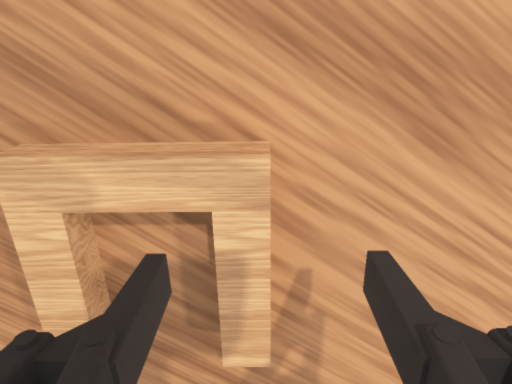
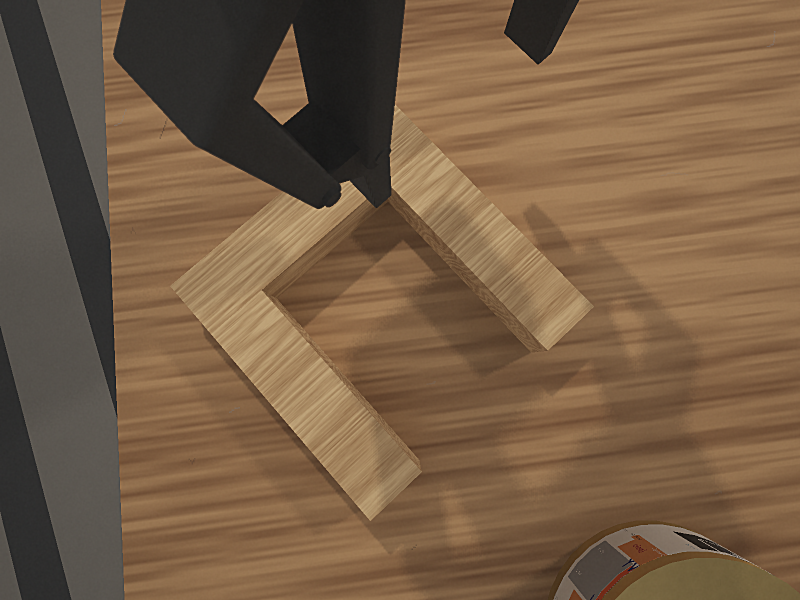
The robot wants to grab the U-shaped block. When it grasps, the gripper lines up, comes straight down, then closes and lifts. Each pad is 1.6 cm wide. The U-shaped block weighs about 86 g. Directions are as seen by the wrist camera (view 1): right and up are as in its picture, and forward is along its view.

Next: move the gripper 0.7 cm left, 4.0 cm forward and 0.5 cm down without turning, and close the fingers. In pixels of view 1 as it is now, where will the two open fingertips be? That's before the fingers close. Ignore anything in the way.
(176, 264) and (319, 262)

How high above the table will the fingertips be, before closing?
1.8 cm

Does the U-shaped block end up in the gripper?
Yes
